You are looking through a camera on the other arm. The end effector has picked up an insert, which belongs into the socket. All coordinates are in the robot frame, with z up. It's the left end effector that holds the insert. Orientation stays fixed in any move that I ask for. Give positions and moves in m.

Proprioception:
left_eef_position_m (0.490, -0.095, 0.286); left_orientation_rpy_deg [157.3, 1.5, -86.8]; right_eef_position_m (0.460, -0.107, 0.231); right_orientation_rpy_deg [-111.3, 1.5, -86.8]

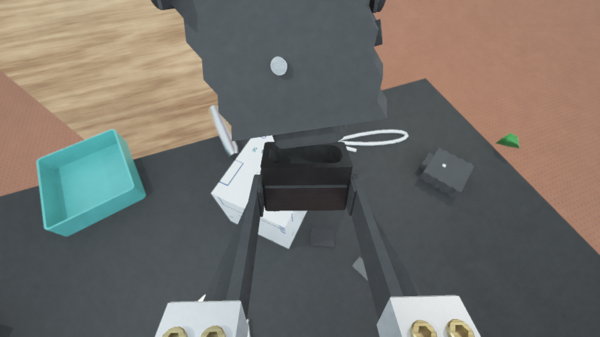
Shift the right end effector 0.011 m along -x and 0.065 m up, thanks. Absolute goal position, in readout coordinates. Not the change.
(0.449, -0.107, 0.296)
